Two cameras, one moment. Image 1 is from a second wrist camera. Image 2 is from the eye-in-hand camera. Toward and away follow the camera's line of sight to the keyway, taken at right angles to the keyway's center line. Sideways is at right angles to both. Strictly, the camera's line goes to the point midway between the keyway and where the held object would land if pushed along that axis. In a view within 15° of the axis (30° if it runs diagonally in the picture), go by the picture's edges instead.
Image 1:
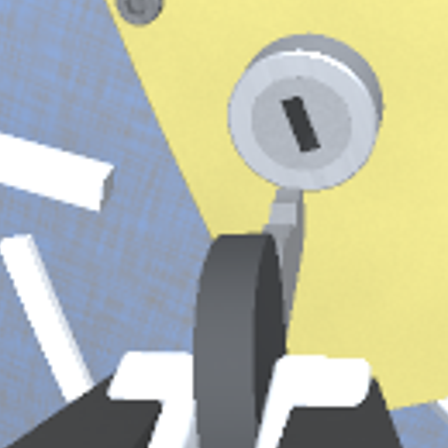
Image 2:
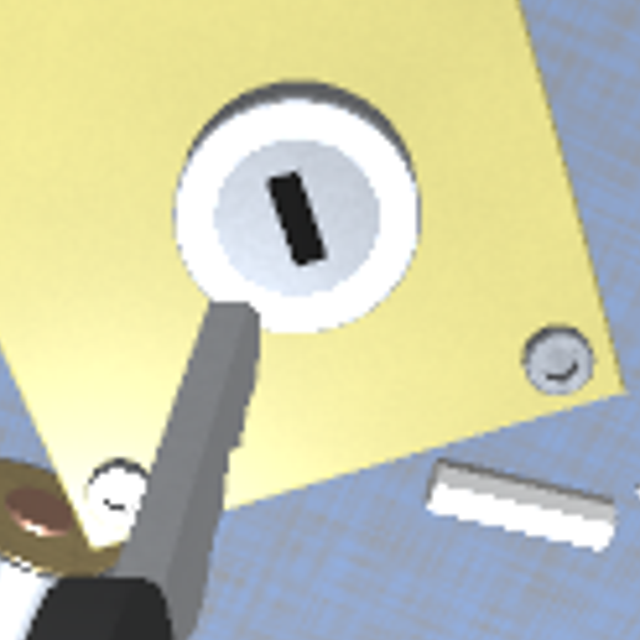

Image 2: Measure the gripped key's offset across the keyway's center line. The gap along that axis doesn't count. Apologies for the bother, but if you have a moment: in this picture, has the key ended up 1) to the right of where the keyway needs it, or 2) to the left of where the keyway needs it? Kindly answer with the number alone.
2
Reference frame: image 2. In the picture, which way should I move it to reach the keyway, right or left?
right
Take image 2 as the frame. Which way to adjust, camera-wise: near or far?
Near.
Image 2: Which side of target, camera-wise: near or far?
Far.
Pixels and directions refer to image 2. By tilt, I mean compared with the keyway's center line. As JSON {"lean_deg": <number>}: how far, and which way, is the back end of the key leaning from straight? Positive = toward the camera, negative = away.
{"lean_deg": -12}
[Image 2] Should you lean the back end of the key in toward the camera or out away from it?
toward
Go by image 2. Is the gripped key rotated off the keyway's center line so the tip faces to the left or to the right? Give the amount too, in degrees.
right, 5 degrees
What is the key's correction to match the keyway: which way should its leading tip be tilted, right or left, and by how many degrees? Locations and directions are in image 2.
Left, 5 degrees
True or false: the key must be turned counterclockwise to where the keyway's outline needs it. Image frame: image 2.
True
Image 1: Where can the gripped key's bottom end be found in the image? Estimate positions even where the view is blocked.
[292, 203]
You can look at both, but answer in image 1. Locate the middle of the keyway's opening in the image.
[300, 124]
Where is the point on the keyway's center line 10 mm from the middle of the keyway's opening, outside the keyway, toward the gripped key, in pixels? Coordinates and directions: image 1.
[286, 157]
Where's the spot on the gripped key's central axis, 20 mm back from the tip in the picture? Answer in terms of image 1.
[275, 270]
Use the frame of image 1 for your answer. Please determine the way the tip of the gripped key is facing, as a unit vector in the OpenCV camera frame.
[-0.08, -0.30, 0.95]
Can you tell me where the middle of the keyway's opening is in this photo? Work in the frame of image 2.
[297, 219]
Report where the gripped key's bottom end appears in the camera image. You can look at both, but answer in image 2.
[241, 328]
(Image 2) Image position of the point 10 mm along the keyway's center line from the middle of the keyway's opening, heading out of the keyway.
[294, 255]
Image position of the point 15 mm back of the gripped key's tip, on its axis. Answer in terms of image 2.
[200, 461]
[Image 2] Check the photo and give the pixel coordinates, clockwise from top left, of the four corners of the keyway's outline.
[264, 180], [298, 169], [328, 257], [295, 267]
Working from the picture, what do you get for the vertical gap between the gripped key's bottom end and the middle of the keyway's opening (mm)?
23 mm
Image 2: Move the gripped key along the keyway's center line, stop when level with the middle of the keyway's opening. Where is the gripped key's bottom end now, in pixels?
[255, 229]
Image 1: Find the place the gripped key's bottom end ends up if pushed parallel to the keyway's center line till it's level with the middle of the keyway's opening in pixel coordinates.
[325, 119]
